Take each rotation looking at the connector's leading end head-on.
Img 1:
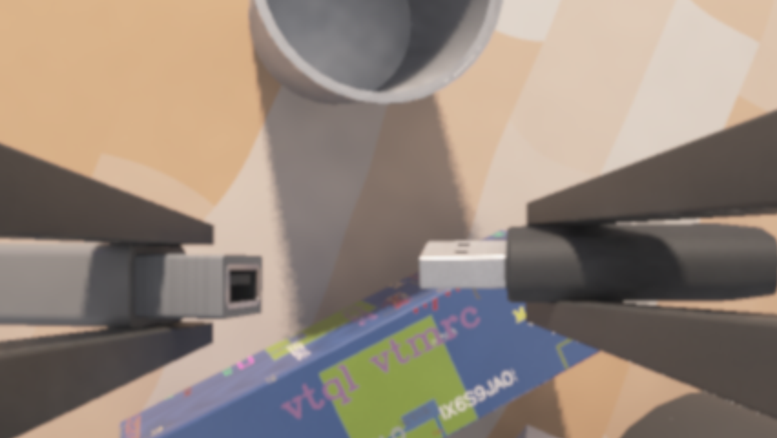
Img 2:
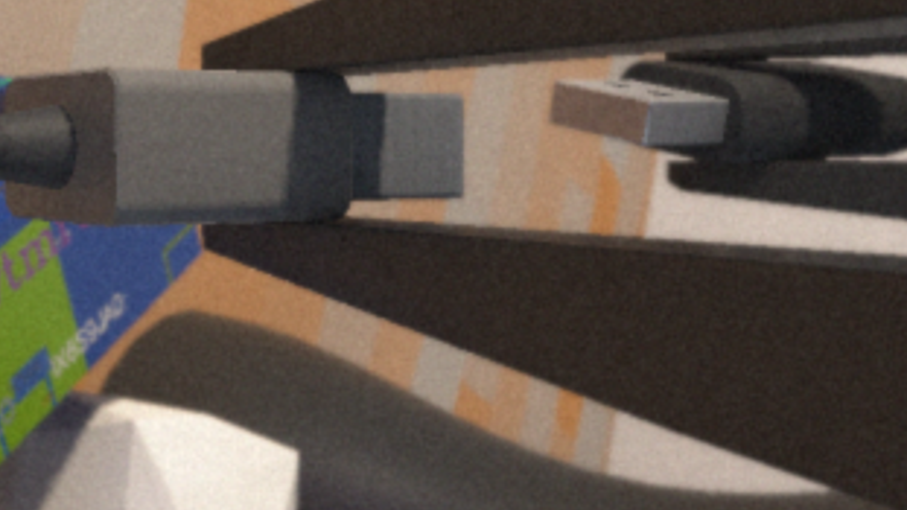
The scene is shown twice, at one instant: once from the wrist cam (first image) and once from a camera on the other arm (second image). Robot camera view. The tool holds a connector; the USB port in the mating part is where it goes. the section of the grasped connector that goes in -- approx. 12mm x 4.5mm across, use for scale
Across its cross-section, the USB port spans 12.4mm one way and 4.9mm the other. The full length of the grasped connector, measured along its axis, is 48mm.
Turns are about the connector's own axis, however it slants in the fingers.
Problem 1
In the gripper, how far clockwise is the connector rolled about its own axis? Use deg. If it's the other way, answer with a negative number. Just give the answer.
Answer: 12

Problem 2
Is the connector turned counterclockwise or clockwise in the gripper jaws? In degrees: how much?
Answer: Clockwise, 12 deg

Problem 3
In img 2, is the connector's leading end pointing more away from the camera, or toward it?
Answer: Toward
